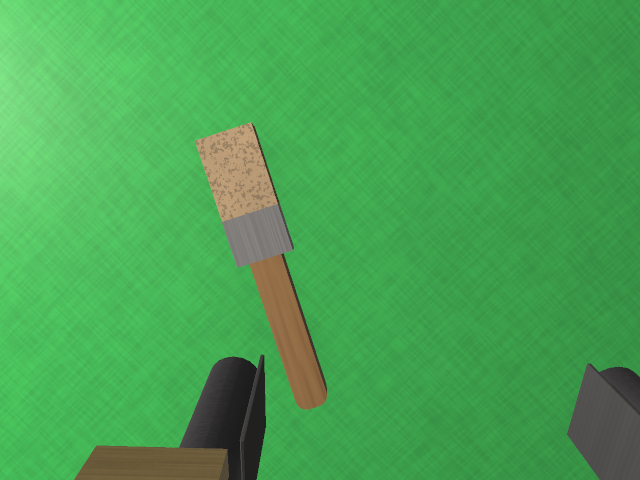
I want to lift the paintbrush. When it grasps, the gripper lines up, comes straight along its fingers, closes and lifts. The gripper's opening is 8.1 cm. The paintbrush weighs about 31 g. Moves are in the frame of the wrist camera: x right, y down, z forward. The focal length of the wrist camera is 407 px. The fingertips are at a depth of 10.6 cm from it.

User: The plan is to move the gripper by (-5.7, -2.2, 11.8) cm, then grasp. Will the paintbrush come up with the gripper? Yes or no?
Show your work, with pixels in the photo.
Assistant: Open fingertips: (190, 271) and (337, 275)
Their height above the table: 0.8 cm
Way in: clear.
The fingers overlap it by 0.7 cm from their tips.
Width at the pads: 3.3 cm
Once gripped, the pads press on it about 10° from head-on.
Weight: about 31 g
Center of mass: (266, 256)
The pads can hold that.
Answer: Yes
